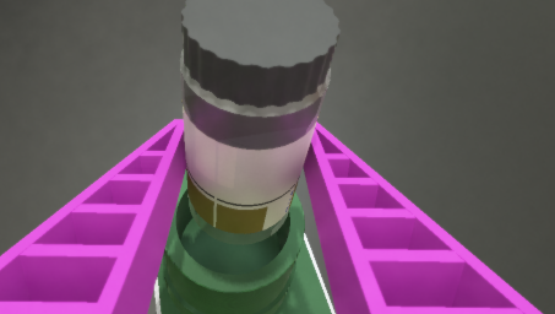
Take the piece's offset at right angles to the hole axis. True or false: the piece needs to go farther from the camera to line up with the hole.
True
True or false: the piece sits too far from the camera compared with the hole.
False
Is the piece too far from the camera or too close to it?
Too close to the camera, by 2.0 mm.
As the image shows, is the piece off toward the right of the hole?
Yes
